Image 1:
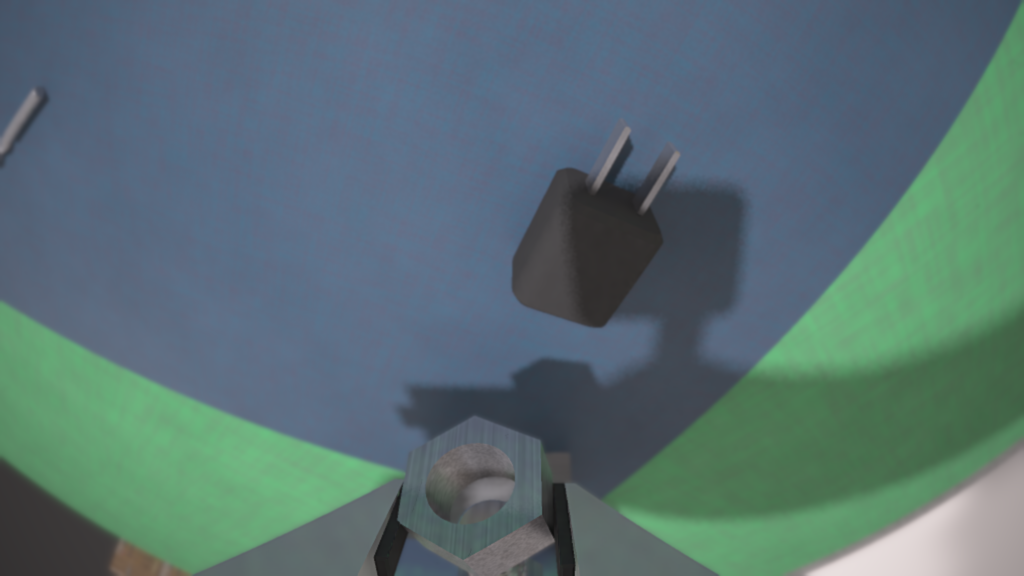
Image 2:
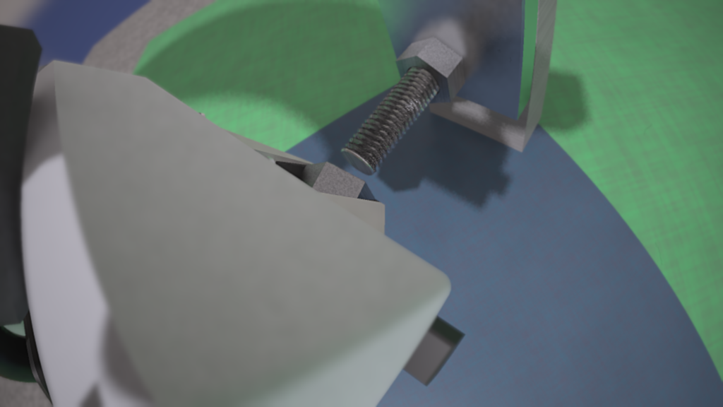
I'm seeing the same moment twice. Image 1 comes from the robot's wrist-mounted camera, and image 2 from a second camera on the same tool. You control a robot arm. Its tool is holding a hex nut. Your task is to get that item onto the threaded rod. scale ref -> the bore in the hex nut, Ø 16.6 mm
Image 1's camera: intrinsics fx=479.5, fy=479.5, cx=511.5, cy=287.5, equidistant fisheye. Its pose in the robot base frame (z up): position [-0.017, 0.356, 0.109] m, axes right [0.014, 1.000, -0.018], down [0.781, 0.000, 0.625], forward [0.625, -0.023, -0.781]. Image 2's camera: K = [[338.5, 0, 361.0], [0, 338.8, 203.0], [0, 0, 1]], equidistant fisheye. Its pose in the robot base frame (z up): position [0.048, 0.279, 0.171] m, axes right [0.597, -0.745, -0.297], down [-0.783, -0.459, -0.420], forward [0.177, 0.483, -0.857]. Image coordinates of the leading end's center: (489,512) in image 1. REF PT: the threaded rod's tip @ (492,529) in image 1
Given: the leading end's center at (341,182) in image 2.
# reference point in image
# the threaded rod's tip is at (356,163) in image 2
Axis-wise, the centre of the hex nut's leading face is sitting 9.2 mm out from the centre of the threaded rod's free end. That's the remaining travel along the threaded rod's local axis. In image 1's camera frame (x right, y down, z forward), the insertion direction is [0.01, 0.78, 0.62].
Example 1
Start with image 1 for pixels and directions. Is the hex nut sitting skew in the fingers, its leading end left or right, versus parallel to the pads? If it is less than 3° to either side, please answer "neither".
Right

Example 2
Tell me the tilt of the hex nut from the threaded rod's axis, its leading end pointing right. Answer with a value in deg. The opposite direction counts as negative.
12
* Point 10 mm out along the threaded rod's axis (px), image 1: (489,510)
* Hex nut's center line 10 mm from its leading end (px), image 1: (475,490)
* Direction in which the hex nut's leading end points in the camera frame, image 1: [0.23, 0.76, 0.61]
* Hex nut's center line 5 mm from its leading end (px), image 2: (335,193)
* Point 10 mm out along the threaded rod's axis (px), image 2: (340,183)
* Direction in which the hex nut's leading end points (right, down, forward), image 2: [0.42, -0.86, 0.28]
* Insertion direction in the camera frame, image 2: [0.60, -0.78, 0.18]
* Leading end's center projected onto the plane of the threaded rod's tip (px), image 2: (356,163)
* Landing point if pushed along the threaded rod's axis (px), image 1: (492,529)

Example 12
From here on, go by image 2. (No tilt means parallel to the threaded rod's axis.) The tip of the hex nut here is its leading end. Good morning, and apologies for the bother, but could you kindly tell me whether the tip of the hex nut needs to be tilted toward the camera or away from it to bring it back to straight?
Toward
